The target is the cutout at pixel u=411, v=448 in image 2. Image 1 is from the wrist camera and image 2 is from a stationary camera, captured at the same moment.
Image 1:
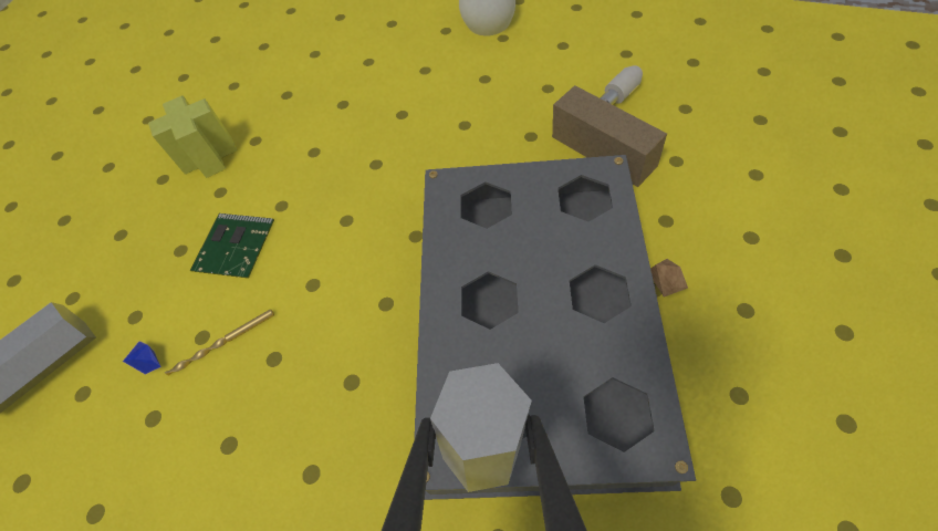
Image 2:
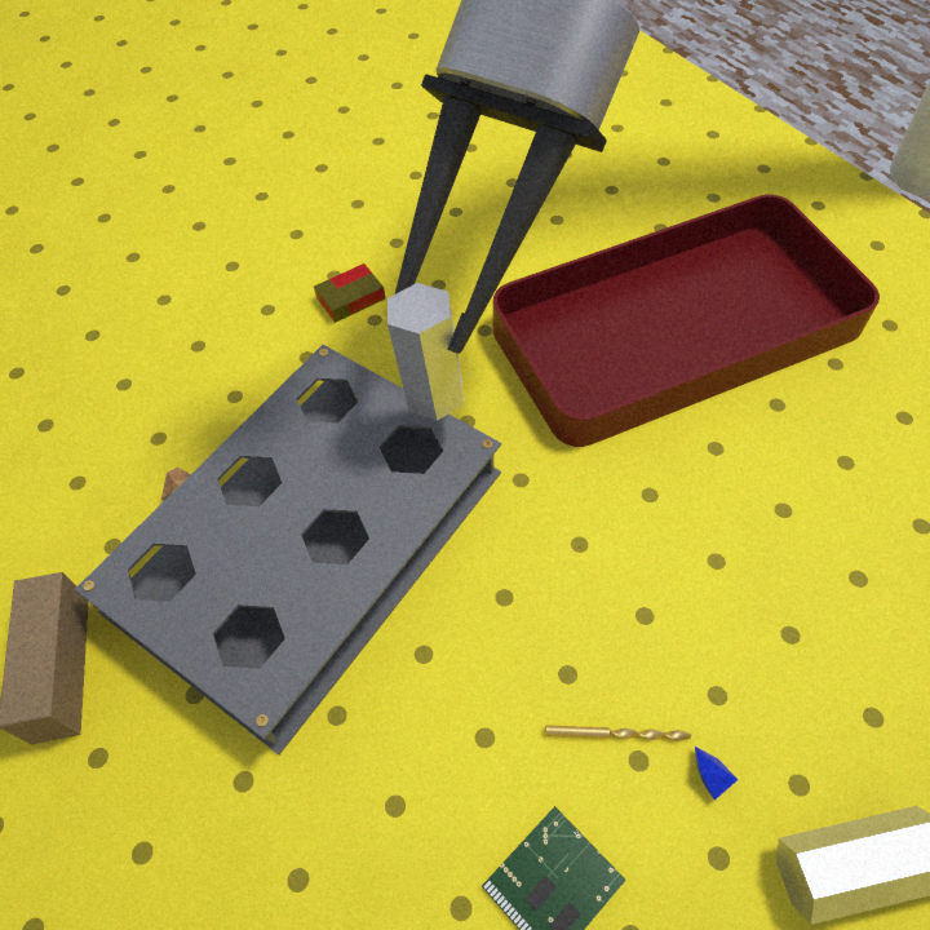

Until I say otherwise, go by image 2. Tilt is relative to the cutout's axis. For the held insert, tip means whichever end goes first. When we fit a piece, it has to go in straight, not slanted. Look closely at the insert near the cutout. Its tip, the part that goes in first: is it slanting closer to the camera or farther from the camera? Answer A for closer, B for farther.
A
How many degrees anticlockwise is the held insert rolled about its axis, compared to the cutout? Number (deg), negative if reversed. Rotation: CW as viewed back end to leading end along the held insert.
-21
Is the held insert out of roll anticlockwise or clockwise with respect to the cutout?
Clockwise
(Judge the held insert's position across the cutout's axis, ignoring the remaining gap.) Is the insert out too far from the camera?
Yes
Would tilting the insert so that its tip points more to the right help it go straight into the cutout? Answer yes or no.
no
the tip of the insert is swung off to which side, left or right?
right
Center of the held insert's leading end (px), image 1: (482, 452)
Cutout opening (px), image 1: (493, 419)
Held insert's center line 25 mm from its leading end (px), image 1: (481, 437)
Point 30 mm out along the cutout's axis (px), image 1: (488, 400)
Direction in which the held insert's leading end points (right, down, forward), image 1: [0.01, 0.53, 0.85]
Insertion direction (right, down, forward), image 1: [0.09, 0.53, 0.85]
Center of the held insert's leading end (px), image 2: (435, 395)
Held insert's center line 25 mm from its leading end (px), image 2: (429, 363)
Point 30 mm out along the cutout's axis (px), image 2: (406, 416)
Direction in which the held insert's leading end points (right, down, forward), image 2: [0.10, 0.57, 0.82]
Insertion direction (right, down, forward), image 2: [0.03, 0.54, 0.84]
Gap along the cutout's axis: 27 mm
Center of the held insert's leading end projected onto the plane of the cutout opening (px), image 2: (438, 425)
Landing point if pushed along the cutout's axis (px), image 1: (487, 464)
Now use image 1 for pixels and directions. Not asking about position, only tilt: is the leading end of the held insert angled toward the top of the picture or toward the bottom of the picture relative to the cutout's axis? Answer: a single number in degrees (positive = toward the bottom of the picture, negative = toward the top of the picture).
0
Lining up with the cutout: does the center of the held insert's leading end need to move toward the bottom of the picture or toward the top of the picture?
Up
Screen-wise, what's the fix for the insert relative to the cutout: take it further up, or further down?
Take it further up on the screen.
